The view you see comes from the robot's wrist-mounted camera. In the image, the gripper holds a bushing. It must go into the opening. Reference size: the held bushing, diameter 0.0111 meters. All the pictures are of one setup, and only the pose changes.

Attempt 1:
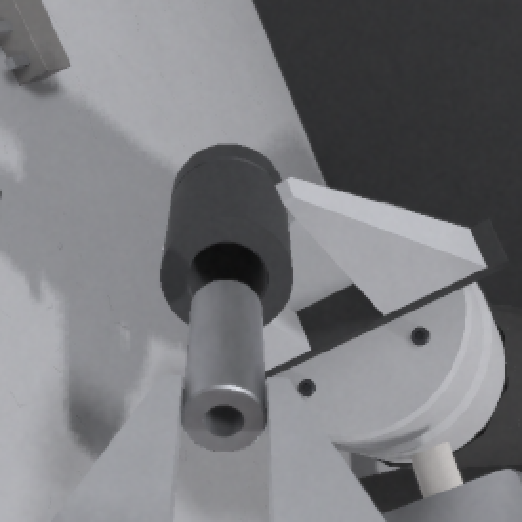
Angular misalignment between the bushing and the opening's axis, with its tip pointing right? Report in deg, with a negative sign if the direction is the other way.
0
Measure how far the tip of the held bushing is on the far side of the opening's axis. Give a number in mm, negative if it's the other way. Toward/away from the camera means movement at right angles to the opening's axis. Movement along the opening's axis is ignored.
0.0
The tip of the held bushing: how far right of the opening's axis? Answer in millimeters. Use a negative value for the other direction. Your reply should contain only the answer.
0.0
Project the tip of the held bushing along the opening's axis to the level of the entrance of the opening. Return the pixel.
(226,279)
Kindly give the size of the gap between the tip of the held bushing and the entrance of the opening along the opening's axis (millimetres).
10.2 mm

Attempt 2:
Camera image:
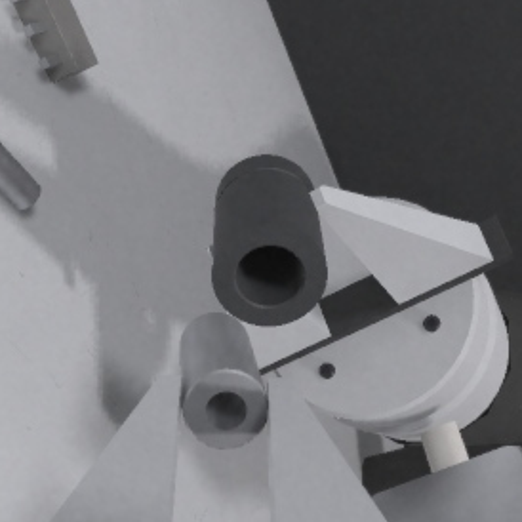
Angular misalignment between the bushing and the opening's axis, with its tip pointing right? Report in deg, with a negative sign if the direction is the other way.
-5
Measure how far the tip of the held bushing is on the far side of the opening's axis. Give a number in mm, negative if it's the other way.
-4.6
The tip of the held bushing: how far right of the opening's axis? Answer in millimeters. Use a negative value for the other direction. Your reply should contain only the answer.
-9.5
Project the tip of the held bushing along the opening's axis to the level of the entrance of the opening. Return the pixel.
(218,255)
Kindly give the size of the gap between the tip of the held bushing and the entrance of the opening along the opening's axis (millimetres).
29.3 mm

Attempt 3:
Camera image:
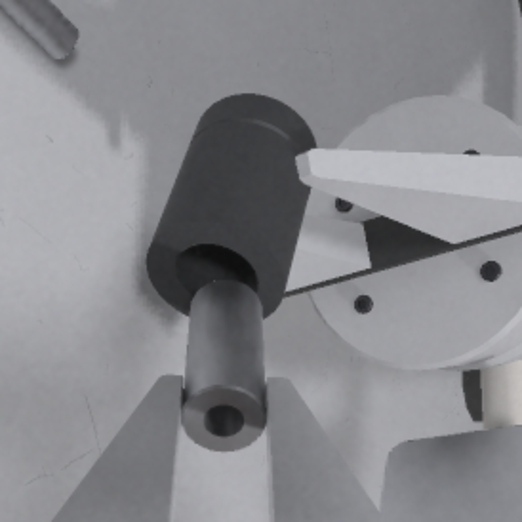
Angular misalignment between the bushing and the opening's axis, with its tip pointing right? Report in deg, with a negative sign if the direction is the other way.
-8
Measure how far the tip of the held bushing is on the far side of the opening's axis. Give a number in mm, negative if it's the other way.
2.8
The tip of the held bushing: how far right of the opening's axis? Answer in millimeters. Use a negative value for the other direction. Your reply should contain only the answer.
3.2
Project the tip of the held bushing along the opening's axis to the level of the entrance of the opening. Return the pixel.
(230,295)
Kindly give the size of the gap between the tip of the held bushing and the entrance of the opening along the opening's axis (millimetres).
3.4 mm

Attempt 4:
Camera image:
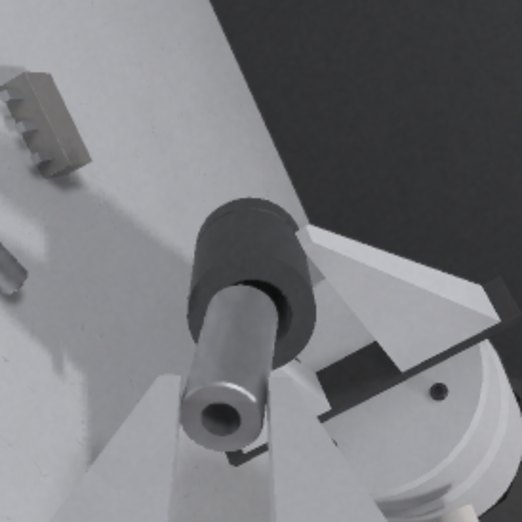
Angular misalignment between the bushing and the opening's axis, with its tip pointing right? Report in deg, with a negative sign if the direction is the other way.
6
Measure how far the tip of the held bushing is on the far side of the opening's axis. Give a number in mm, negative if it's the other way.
-4.6
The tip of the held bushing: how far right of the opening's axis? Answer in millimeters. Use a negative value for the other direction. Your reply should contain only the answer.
-1.6
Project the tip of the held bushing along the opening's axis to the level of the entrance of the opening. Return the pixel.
(241,290)
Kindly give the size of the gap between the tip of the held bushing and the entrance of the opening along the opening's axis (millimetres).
10.8 mm

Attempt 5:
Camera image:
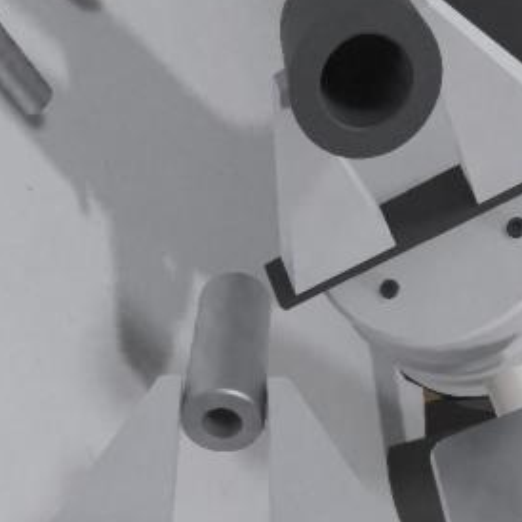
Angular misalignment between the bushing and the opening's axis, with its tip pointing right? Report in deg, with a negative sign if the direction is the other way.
4
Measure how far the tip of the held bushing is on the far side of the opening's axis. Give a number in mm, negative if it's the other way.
25.1
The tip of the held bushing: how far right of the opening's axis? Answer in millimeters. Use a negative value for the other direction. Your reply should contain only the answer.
-23.2
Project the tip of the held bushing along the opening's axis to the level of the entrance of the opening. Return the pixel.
(235,265)
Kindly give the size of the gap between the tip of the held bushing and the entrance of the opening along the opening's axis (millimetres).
12.1 mm

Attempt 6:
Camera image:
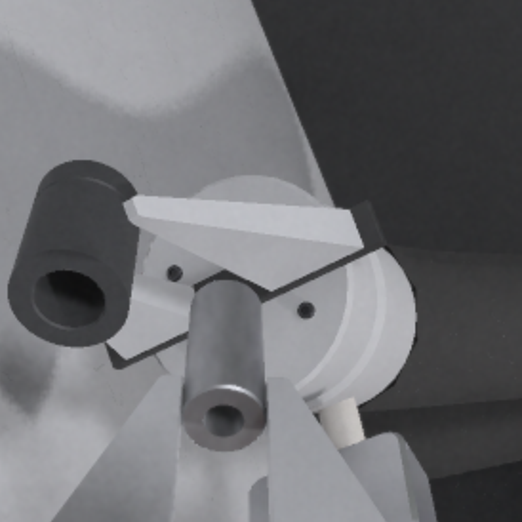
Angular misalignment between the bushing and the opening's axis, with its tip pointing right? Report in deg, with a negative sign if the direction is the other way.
2
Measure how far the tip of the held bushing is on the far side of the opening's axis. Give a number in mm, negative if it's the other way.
-17.4
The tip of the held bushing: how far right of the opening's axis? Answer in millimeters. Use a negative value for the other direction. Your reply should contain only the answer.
26.0
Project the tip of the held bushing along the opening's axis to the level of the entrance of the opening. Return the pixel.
(226,241)
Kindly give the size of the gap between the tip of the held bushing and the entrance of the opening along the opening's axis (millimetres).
19.6 mm

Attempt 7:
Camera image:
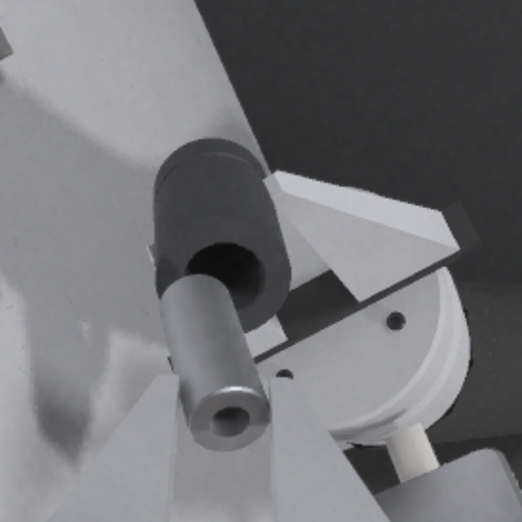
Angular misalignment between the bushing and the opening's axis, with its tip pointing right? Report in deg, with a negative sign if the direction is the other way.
-7
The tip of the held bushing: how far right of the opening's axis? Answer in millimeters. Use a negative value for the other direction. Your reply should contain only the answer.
-4.9
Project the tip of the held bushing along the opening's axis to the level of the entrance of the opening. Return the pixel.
(193,282)
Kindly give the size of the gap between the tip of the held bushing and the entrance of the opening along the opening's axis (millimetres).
7.3 mm

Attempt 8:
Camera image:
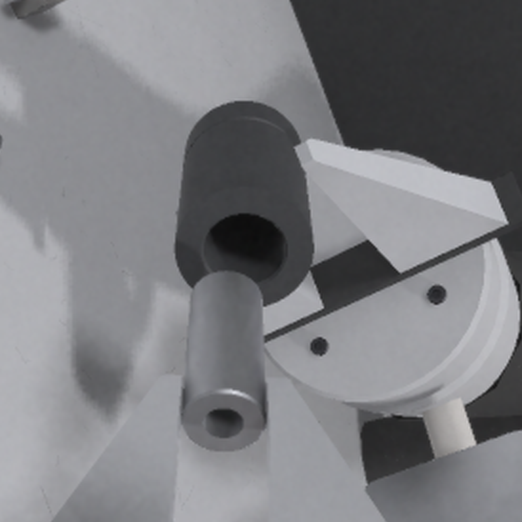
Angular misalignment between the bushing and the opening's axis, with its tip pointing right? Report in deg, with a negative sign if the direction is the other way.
0
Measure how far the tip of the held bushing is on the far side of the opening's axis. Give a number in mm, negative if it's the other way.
3.9
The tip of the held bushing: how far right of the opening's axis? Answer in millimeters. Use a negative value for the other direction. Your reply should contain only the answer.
-2.7
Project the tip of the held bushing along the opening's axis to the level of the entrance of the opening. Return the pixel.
(227,273)
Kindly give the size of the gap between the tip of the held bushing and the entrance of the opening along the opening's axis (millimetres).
8.0 mm
